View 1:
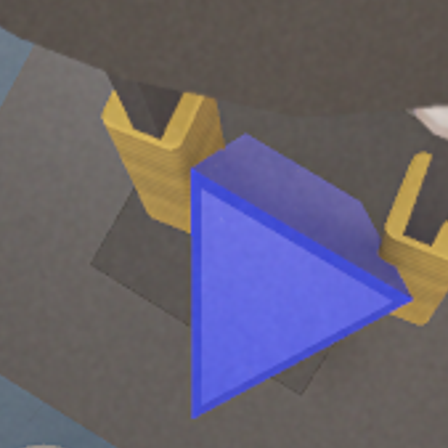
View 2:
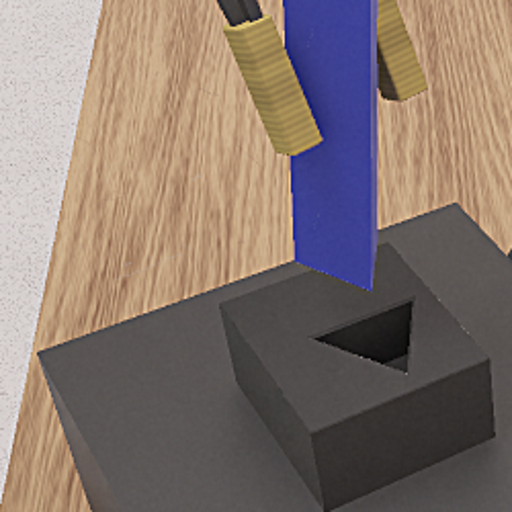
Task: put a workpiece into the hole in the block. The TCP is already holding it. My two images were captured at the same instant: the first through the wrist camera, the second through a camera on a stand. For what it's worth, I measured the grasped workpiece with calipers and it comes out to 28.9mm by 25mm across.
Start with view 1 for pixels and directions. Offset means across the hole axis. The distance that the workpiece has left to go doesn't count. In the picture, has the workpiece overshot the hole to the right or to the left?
It has overshot to the right.
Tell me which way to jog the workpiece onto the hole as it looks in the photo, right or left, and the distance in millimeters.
Left, 4 millimeters
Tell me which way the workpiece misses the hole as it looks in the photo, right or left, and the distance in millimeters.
Right, 4 millimeters
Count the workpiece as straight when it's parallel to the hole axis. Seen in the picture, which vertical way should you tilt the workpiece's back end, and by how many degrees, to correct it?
Up, 3.3°
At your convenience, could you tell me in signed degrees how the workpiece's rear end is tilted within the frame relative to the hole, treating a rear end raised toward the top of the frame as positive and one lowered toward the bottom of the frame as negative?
-3.3°
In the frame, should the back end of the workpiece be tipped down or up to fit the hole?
up
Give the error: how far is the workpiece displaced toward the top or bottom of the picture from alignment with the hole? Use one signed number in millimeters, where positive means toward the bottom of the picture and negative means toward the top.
-11 mm
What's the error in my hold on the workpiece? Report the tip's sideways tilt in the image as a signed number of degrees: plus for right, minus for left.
-5.2°
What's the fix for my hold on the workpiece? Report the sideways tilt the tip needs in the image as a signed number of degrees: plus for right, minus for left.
5.2°
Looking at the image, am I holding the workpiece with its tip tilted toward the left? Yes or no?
Yes
